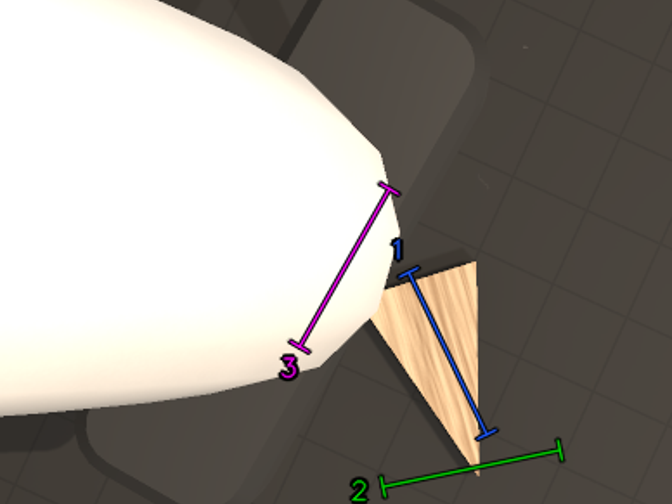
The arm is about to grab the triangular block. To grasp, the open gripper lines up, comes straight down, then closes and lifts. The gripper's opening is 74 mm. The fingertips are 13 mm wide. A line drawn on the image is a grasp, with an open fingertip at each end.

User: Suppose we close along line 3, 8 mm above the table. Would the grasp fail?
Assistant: Yes.
